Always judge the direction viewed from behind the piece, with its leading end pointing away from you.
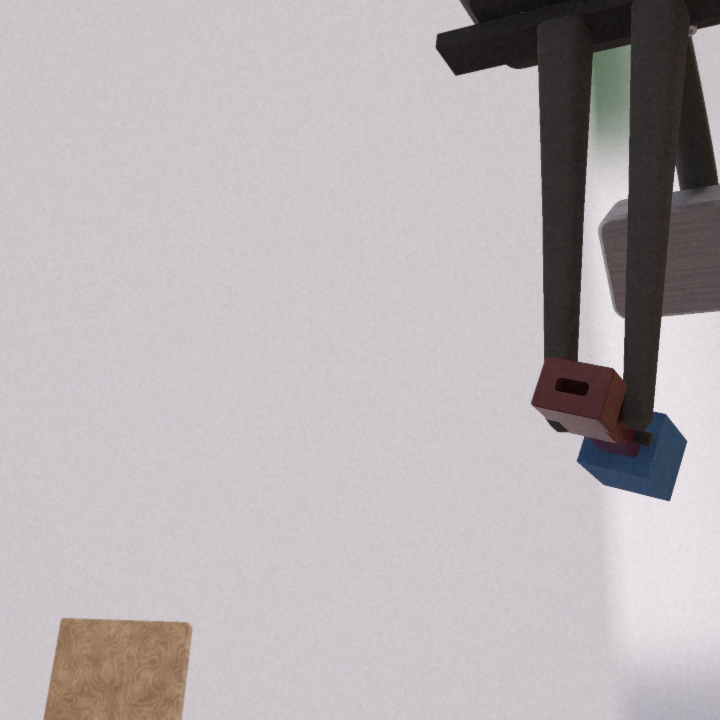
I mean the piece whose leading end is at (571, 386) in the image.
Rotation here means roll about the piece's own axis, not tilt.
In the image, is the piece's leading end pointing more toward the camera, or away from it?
toward

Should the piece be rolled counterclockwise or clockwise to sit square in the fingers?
clockwise
